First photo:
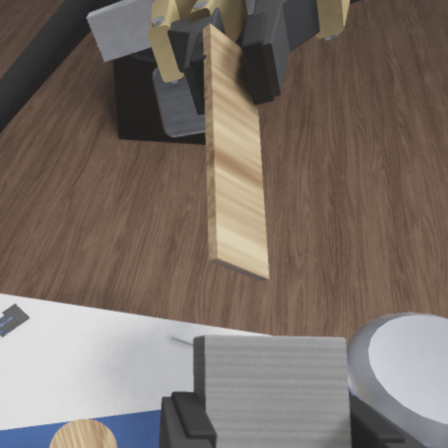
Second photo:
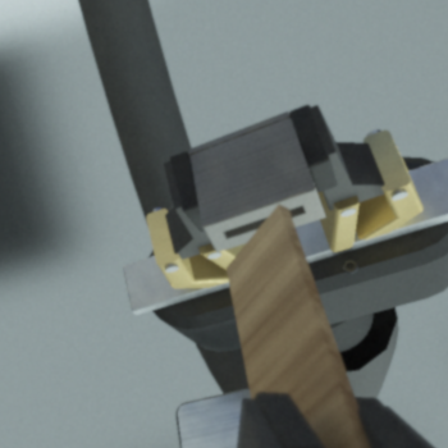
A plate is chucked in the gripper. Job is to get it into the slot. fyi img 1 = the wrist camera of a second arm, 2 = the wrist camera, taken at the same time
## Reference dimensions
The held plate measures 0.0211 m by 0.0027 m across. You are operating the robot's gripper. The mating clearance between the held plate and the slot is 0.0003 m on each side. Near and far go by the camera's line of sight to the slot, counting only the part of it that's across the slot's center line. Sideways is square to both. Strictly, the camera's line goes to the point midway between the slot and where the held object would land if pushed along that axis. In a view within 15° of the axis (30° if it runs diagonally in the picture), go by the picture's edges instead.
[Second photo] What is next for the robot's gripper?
Swing the plate's tail end 11° away from the viewer, pivoting on its tip. Twist it 36° clockwise, as seen from its tail end. Move the plate 0.3 cm to the right and 1.4 cm away from the viewer. Then guide it straight in.
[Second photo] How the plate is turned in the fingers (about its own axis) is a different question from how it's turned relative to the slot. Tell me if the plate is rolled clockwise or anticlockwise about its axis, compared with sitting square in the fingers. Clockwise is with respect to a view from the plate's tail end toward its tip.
clockwise
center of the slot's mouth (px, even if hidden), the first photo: [265, 337]
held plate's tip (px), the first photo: [240, 270]
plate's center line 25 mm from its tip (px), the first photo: [236, 184]
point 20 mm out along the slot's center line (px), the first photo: [262, 249]
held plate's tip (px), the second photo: [256, 238]
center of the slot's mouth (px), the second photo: [263, 222]
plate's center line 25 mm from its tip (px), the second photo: [274, 309]
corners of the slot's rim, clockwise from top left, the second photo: [222, 232], [303, 205], [306, 213], [226, 239]
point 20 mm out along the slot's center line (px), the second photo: [278, 279]
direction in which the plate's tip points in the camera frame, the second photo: [0.07, -0.59, 0.81]
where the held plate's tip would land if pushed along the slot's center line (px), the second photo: [244, 189]
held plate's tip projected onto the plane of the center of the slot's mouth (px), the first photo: [241, 339]
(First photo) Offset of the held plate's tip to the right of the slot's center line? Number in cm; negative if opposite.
-0.5
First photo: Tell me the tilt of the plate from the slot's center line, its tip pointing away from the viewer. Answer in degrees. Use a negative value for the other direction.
-11
